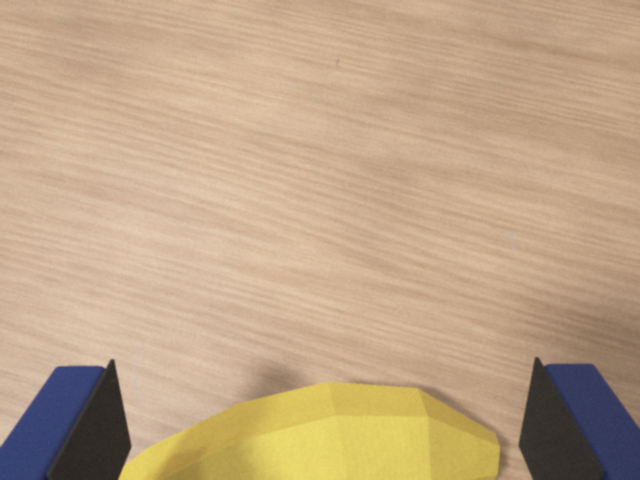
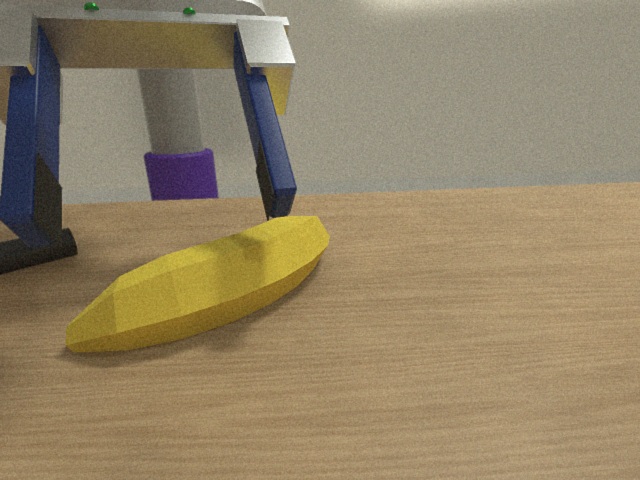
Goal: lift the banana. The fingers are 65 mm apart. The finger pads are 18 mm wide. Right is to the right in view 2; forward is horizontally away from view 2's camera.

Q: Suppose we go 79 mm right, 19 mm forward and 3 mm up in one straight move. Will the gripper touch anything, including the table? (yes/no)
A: no
